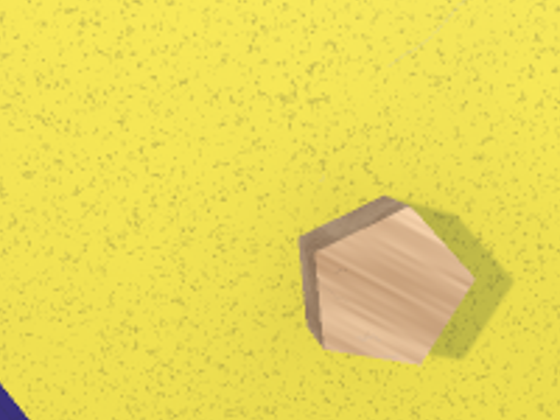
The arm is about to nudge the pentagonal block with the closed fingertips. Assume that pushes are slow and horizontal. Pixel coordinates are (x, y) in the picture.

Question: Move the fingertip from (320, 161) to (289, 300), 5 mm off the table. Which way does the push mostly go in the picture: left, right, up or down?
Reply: down

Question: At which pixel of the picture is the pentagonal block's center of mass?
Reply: (376, 281)

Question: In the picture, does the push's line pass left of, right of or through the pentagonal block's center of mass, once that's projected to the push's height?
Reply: Left of it

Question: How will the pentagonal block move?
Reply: It slides, and turns counterclockwise by about 40° (seen from above).
